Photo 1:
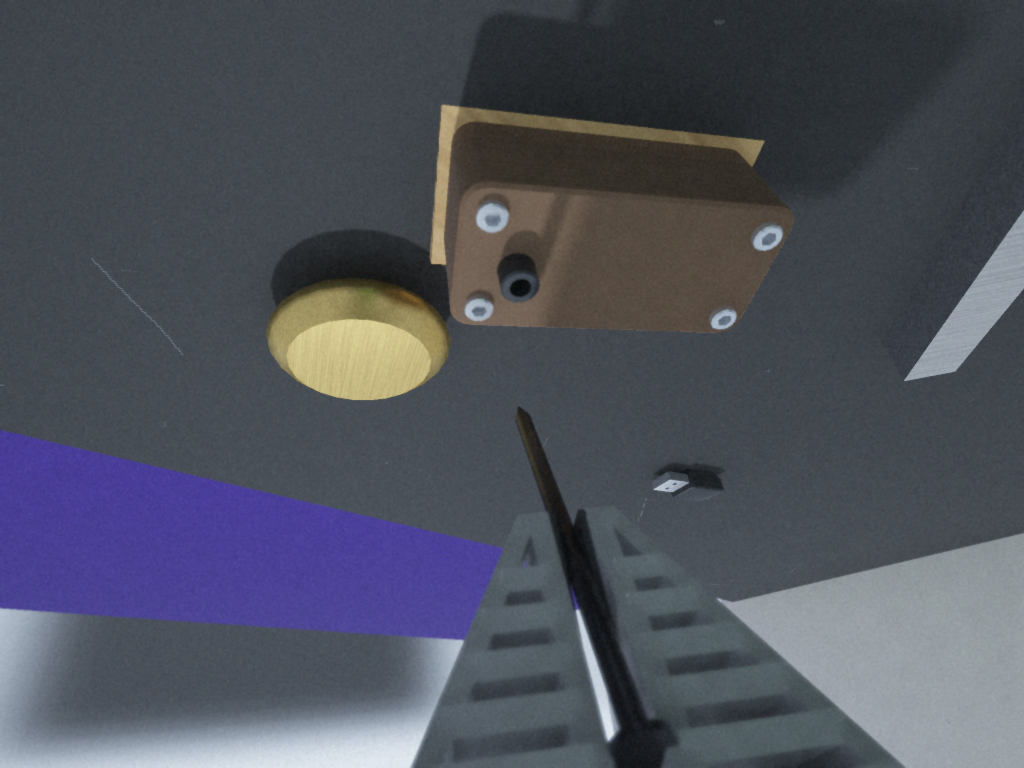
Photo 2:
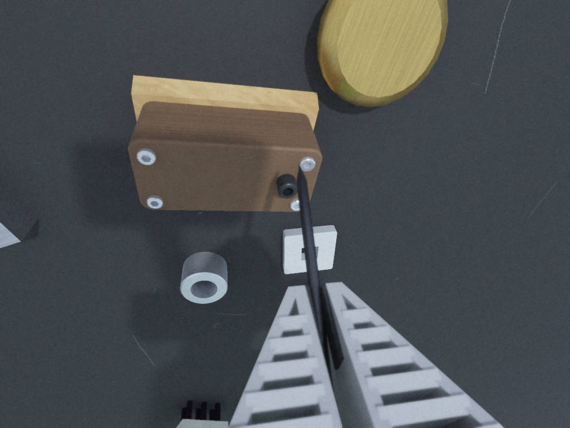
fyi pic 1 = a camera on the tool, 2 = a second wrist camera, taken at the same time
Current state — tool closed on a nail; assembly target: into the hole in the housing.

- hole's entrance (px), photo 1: (520, 288)
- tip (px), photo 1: (518, 407)
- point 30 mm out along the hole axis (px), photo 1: (550, 414)
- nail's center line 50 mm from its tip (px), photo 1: (594, 614)
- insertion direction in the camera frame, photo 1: [-0.13, -0.72, 0.68]
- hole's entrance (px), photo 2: (288, 192)
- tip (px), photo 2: (299, 167)
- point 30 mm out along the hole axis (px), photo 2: (302, 261)
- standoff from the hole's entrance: 11.1 mm
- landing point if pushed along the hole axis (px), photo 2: (294, 144)
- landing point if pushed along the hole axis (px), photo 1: (511, 366)
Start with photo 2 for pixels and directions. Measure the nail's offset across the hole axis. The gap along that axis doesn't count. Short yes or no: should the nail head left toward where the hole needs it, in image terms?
Yes
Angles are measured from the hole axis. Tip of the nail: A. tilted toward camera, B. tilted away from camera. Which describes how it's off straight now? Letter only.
A
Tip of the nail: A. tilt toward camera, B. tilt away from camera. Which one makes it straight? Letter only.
B
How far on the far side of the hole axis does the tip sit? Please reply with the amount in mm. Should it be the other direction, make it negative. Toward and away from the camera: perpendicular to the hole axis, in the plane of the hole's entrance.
-19.1
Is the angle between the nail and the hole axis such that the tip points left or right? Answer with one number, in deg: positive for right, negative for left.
6
